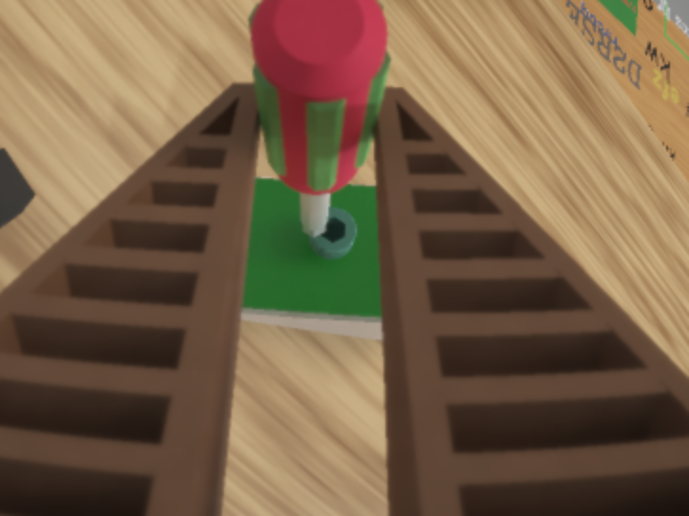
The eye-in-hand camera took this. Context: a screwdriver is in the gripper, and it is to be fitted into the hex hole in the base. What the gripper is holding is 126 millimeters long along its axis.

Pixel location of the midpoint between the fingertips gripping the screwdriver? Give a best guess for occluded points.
(317, 99)
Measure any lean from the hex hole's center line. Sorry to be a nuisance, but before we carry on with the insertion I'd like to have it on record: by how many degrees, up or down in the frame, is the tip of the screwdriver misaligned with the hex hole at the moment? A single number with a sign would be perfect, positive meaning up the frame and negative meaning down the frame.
+3°
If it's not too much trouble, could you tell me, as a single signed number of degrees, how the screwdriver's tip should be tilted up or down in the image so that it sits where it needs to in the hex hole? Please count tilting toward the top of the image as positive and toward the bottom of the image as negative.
-3°
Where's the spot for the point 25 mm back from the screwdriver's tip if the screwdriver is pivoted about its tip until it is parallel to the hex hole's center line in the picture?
(318, 200)
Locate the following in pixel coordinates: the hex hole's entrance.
(333, 229)
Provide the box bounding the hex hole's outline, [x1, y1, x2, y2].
[321, 217, 345, 242]
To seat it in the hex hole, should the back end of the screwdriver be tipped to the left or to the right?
right
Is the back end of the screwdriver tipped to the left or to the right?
left
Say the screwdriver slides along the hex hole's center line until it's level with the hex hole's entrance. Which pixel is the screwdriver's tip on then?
(313, 229)
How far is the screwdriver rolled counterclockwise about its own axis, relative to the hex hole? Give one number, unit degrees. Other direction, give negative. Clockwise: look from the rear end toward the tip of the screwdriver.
+2
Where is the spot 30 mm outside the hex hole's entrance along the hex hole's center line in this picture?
(340, 199)
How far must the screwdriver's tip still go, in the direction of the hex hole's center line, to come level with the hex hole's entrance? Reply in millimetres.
Hard to tell from nearly end-on: probably 0 to 9 mm. A side view would settle it.
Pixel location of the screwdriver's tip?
(314, 225)
